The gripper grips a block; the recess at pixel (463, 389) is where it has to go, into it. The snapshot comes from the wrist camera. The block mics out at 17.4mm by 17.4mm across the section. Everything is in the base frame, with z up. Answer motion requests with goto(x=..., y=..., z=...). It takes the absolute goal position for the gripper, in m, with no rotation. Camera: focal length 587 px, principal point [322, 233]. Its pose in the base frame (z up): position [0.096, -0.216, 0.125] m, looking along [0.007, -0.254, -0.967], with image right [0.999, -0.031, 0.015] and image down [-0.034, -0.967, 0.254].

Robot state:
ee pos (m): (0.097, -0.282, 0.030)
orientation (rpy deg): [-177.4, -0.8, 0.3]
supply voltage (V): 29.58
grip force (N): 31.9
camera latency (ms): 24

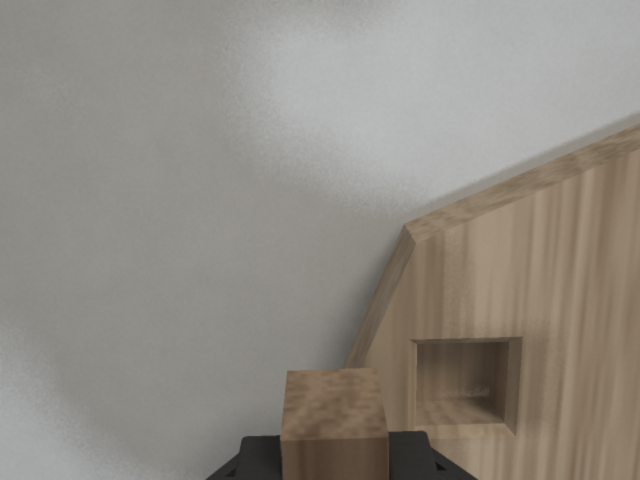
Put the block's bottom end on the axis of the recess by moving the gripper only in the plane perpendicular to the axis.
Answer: goto(x=0.124, y=-0.282, z=0.030)
